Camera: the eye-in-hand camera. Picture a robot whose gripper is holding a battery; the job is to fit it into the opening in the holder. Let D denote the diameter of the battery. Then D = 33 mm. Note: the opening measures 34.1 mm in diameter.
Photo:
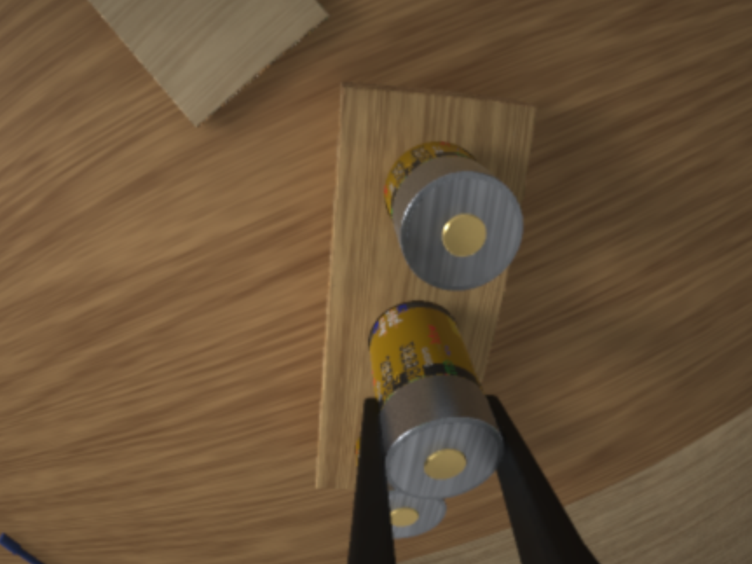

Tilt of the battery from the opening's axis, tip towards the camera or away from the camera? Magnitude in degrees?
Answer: 0 degrees
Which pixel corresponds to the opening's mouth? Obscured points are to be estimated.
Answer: [414, 340]
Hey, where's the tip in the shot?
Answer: [414, 340]
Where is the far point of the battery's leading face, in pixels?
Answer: [422, 374]
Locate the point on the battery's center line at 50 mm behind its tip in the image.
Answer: [438, 435]
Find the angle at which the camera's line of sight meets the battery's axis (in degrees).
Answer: 34 degrees
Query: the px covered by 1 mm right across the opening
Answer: 2.7
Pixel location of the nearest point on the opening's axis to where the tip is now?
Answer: [414, 342]
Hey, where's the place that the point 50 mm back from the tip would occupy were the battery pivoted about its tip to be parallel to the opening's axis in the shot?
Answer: [437, 435]
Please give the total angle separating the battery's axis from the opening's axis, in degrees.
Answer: 0 degrees
